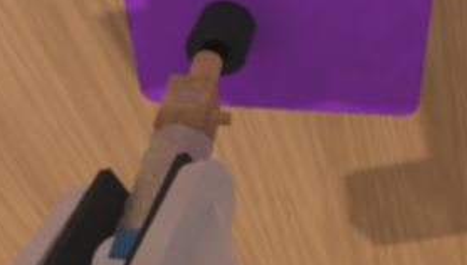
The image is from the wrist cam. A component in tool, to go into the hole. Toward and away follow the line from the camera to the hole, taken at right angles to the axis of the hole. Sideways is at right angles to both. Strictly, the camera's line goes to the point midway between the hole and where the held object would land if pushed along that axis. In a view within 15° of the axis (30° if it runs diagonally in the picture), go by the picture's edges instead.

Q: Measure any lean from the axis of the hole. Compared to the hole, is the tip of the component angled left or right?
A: Left.
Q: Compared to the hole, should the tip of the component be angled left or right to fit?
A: Right.
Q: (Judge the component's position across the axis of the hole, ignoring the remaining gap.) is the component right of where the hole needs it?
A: no
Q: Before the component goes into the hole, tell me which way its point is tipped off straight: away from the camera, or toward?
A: Toward
